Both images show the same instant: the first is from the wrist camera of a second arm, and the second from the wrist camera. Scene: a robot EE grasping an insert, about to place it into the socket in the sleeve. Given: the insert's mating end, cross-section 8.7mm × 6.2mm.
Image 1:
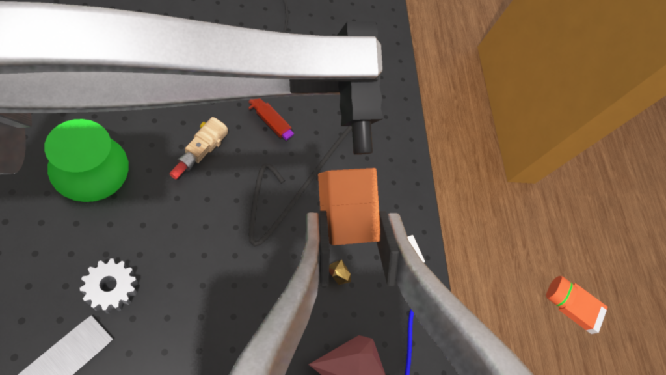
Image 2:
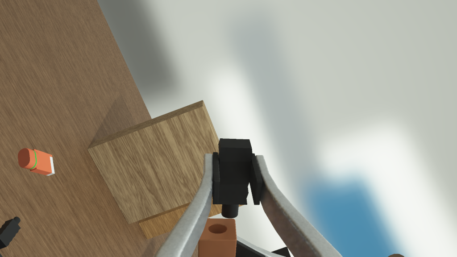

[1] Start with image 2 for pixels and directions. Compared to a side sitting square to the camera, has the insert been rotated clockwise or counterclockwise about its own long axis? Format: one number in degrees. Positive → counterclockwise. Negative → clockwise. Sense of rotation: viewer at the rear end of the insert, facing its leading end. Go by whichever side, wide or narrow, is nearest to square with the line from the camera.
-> 7
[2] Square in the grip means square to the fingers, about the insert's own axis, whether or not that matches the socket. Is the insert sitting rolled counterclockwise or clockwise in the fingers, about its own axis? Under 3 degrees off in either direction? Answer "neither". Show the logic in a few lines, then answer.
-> Across its leading end, its midline runs from [221, 214] to [237, 214]
Square in the fingers, that would run from [221, 214] to [237, 214]
So it's rolled about 0°
Final answer: neither
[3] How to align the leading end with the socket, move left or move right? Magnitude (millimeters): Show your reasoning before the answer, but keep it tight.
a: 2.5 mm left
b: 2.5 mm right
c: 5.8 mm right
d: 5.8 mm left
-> Leading end at [229, 214], socket at [217, 228]
Gap along the axis ≈ 5.1 mm
Pushed straight in, it lands at [229, 222]
Its miss has a component of 11.2 px right
Scale that way ≈ 1.93 px/mm
Offset = 11.2 / 1.93 = 5.8 mm
Final answer: d
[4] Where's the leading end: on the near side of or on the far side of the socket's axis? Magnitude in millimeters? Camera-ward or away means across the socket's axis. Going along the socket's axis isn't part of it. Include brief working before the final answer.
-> Image 2: leading end at [229, 214], socket at [217, 228]
Image 1: leading end at [363, 153], socket at [345, 170]
Let g be the gap along the axis, d the offset away from image 2's camera, and s the offset to the right in image 2
s ≈ 5.8 mm
In image 2 it looks 7.1 mm out along the axis: 0.75 g + 0.66 d - 0.01 s = 7.1
In image 1 it looks 6.1 mm across the axis (right is positive): 0.98 d + 0.18 s = 6.1
Solving: g = 5.0 mm, d = 5.2 mm
Final answer: far side, 5.2 mm
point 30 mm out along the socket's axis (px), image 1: [340, 83]
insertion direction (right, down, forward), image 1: [0.06, 1.00, -0.01]
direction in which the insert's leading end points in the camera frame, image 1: [0.06, 1.00, 0.01]
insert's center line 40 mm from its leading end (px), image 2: [235, 146]
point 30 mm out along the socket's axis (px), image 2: [219, 178]
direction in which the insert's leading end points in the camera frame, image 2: [-0.07, 0.91, 0.41]
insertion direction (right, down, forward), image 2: [-0.05, 0.91, 0.41]
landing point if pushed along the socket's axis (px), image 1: [364, 168]
